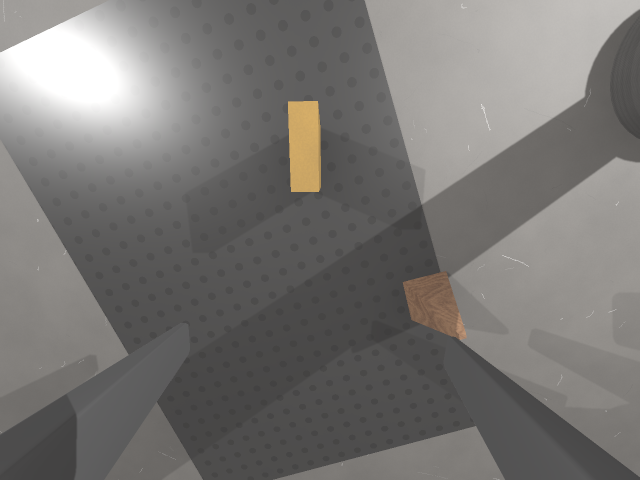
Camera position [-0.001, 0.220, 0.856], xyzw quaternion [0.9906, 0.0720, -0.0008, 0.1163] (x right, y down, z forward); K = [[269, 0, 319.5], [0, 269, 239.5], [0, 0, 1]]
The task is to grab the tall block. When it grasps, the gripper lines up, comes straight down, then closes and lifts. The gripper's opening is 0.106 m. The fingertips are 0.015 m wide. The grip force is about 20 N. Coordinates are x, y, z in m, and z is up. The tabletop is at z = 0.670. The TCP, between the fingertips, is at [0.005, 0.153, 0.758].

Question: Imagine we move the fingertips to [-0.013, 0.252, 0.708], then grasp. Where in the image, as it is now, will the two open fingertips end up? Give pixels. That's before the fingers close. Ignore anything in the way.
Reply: [206, 105] and [414, 114]

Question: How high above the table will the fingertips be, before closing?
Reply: 0.038 m

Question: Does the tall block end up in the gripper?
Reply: Yes.

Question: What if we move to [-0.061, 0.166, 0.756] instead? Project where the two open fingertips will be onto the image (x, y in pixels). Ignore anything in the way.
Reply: [28, 285] and [288, 298]

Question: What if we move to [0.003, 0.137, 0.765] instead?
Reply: [174, 382] and [438, 396]

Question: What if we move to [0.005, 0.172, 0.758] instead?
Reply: [190, 295] and [457, 309]

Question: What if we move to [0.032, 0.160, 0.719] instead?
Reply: [272, 292] and [466, 301]

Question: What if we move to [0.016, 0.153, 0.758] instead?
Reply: [215, 340] and [471, 353]

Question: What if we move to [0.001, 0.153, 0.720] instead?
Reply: [214, 295] and [406, 305]

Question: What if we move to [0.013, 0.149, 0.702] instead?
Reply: [245, 292] and [416, 300]

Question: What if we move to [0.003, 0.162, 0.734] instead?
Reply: [208, 292] and [423, 303]
